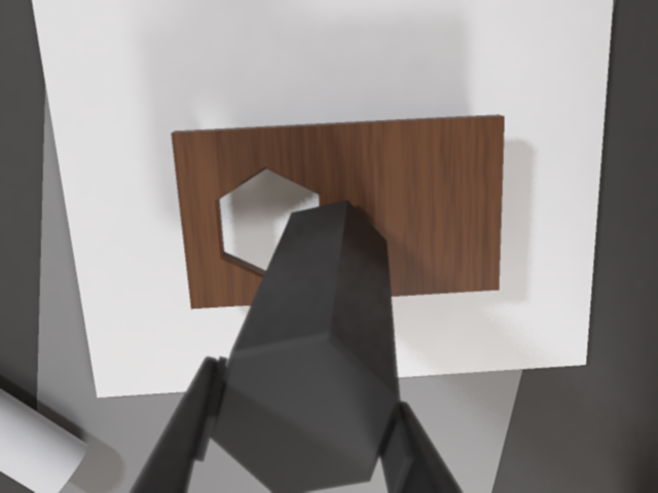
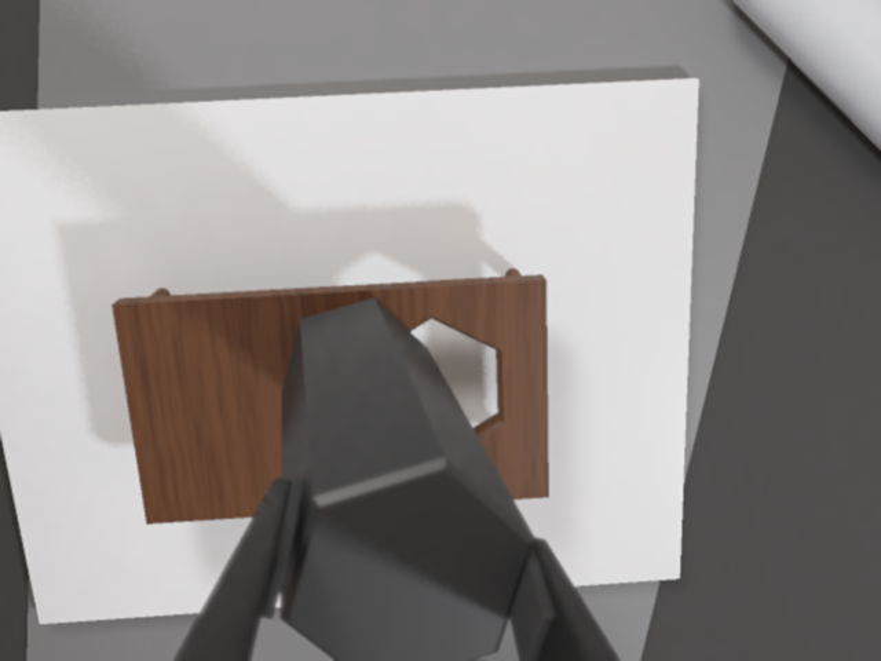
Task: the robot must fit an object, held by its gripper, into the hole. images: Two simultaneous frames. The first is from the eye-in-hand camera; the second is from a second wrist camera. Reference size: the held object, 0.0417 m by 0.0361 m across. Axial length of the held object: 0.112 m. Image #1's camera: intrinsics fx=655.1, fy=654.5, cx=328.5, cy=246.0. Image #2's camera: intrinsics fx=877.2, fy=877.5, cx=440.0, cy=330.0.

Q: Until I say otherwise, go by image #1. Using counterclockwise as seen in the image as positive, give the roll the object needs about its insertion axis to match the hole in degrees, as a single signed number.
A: 19
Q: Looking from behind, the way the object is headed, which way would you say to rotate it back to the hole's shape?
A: Counterclockwise.
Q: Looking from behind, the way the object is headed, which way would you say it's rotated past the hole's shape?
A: Clockwise.
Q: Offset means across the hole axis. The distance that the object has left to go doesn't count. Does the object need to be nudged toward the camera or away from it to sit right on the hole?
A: Toward it
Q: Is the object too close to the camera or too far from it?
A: Too far
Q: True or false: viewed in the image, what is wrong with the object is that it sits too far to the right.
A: True
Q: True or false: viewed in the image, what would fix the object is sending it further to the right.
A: False
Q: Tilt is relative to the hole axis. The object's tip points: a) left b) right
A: b
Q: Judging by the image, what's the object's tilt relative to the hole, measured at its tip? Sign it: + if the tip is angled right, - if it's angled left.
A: 7°
